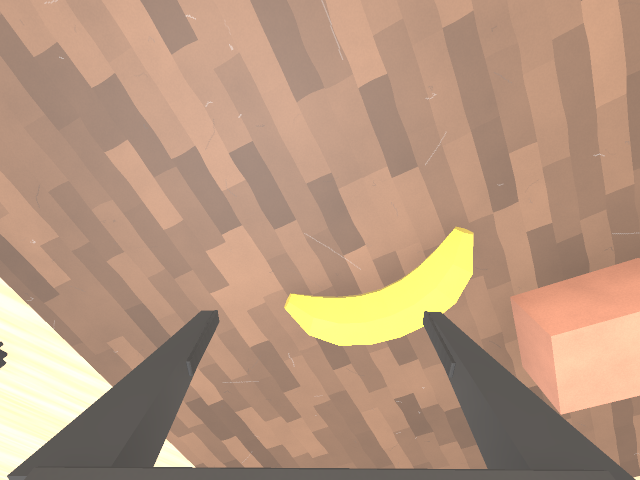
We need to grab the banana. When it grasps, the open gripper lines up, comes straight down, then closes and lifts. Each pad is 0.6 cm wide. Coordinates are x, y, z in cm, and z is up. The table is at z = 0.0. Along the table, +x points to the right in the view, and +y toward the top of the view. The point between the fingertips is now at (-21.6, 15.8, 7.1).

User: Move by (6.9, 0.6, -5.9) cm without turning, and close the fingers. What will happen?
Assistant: It slips out of the fingers as they lift.

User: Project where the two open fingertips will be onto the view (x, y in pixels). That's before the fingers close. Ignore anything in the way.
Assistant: (377, 239) and (516, 239)

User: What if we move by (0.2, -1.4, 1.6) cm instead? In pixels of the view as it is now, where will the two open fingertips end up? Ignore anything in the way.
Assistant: (216, 379) and (439, 381)

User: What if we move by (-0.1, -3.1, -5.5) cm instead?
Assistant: (254, 300) and (385, 301)
